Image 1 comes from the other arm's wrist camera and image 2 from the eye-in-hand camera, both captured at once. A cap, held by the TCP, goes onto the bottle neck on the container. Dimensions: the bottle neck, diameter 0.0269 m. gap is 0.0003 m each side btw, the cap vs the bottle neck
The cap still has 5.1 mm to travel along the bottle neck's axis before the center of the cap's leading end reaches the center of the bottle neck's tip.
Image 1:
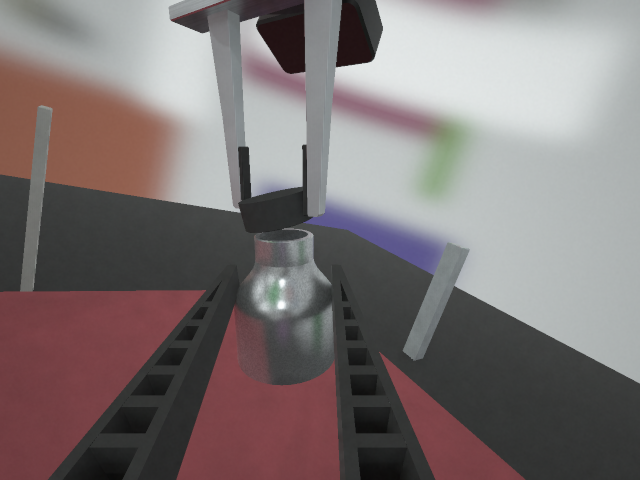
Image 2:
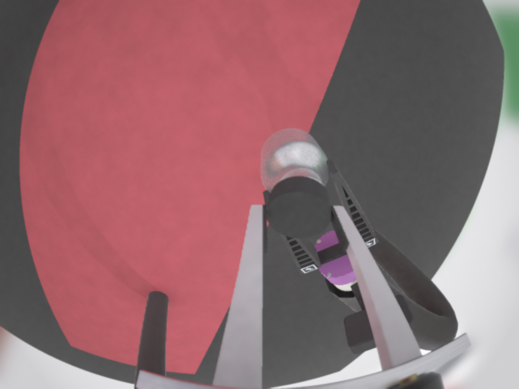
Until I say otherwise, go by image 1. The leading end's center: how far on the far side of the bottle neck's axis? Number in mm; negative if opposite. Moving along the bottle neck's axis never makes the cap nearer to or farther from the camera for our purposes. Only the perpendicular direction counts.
3.2
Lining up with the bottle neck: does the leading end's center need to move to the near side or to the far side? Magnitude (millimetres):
Near side, 3.2 mm
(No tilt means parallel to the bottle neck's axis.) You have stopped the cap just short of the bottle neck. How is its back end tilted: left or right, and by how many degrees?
Left, 12°
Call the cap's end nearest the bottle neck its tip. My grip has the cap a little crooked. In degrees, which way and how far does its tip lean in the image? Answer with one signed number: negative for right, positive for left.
-12°
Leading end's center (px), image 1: (280, 222)
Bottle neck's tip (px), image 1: (284, 234)
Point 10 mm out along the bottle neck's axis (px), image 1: (283, 212)
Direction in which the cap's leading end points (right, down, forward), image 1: [0.20, 0.94, 0.26]
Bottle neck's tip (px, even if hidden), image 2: (303, 197)
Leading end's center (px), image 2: (299, 200)
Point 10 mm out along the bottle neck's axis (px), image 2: (306, 208)
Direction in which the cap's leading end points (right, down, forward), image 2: [0.18, -0.63, 0.76]
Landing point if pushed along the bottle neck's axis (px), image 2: (298, 195)
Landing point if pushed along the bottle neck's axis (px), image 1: (280, 233)
